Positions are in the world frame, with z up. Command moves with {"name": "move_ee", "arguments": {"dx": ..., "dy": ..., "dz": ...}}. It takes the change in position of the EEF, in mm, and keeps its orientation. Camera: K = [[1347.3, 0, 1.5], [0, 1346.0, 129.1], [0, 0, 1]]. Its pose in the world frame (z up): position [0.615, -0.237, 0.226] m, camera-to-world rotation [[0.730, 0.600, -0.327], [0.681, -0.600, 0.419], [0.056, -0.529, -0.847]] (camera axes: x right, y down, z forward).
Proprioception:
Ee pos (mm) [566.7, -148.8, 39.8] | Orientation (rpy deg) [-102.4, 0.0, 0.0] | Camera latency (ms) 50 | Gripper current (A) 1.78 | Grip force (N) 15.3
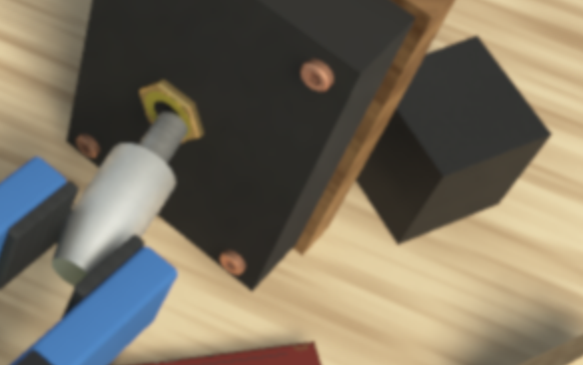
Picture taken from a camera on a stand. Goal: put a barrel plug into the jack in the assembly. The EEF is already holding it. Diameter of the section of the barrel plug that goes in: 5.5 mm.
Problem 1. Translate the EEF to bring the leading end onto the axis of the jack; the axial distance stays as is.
{"name": "move_ee", "arguments": {"dx": -2.6, "dy": 0.0, "dz": -3.5}}
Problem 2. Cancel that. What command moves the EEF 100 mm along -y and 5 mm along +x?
{"name": "move_ee", "arguments": {"dx": 5.0, "dy": -100.0, "dz": 0.0}}
